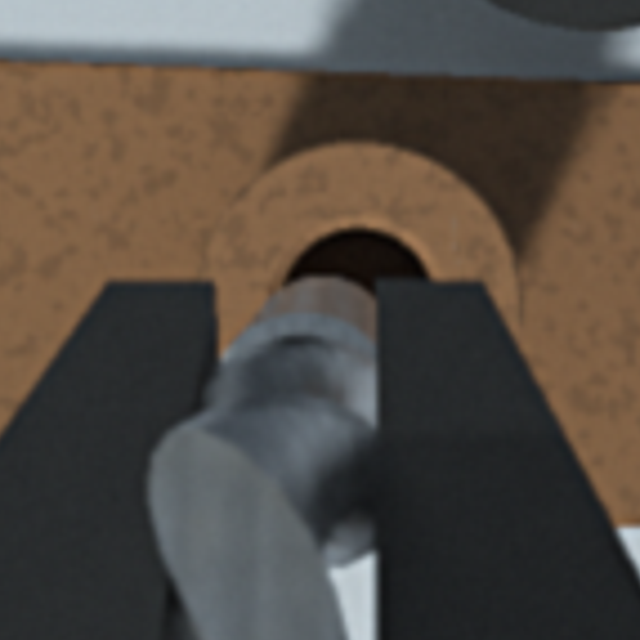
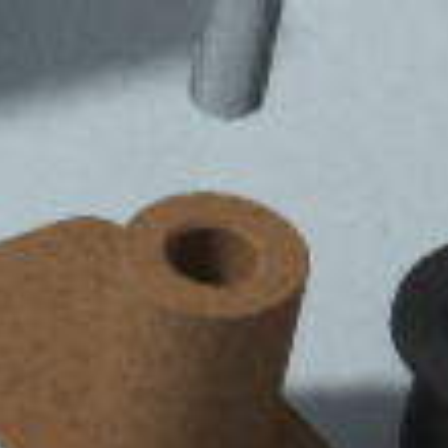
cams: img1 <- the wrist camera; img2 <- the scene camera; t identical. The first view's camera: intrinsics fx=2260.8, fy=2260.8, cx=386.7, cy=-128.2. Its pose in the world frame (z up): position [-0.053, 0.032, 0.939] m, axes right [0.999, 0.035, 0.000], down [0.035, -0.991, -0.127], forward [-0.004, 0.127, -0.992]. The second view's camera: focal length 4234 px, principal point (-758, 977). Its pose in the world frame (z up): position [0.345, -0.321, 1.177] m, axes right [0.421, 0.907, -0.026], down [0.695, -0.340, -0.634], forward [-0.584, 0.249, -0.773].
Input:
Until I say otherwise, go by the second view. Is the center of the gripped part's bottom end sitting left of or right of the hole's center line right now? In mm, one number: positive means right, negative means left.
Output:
-2.8

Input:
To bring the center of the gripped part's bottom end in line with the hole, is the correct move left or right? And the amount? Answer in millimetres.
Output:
right, 2.8 mm

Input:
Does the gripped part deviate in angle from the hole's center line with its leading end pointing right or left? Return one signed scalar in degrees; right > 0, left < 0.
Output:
0

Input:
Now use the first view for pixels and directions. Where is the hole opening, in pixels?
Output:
(358, 307)

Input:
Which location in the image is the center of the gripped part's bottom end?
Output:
(322, 352)

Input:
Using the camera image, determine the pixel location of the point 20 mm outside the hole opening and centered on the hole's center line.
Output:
(354, 323)

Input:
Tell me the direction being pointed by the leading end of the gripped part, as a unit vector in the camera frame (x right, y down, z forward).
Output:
[0.00, 0.12, 0.99]

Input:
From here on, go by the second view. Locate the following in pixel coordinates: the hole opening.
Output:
(214, 251)

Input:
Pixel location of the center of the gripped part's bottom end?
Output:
(225, 100)

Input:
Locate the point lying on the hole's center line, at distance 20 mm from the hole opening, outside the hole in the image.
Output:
(234, 151)

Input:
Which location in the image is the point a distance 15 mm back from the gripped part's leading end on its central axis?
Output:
(240, 19)

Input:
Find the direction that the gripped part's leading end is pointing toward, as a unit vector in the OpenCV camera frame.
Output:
[0.03, 0.63, 0.77]

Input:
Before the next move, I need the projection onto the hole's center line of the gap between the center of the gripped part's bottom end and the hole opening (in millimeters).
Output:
28.7 mm

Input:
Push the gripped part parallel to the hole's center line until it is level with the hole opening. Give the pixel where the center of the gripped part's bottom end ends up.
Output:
(197, 246)

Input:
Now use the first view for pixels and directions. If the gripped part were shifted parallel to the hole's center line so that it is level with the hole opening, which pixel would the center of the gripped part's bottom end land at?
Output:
(331, 325)

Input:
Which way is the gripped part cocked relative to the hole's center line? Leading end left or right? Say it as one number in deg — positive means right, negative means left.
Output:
0
